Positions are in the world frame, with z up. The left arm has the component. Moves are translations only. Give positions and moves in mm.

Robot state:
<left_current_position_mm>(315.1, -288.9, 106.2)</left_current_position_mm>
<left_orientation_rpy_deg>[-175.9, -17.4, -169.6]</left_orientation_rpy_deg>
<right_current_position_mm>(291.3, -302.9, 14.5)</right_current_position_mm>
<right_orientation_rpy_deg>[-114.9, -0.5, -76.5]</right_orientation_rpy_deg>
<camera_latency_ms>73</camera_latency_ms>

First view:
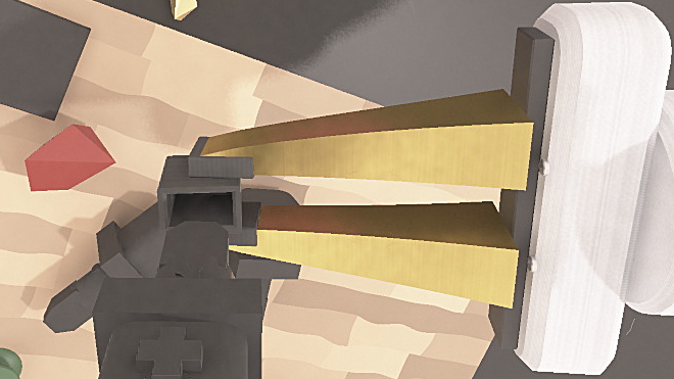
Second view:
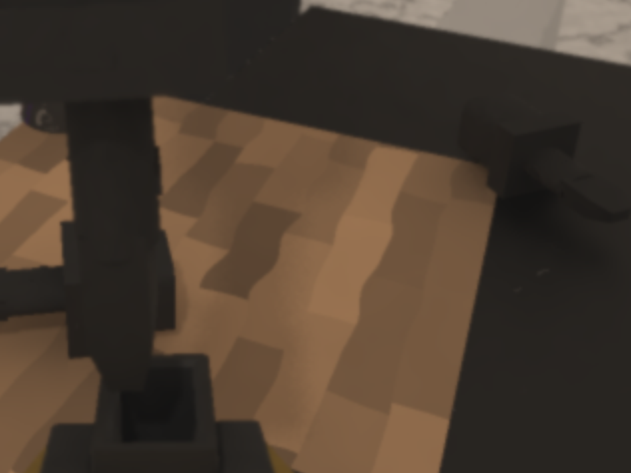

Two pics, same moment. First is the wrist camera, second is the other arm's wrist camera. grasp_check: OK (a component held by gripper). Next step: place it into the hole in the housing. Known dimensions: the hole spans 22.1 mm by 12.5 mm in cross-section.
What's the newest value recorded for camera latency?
73 ms
